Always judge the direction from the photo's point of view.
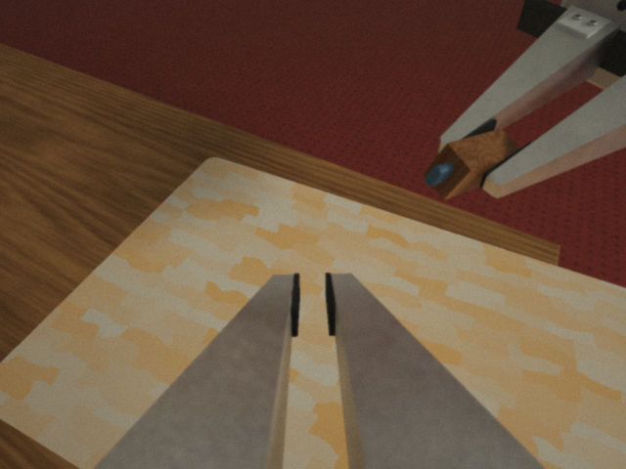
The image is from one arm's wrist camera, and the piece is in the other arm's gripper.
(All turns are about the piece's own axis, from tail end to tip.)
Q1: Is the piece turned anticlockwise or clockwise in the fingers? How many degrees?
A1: clockwise, 12°
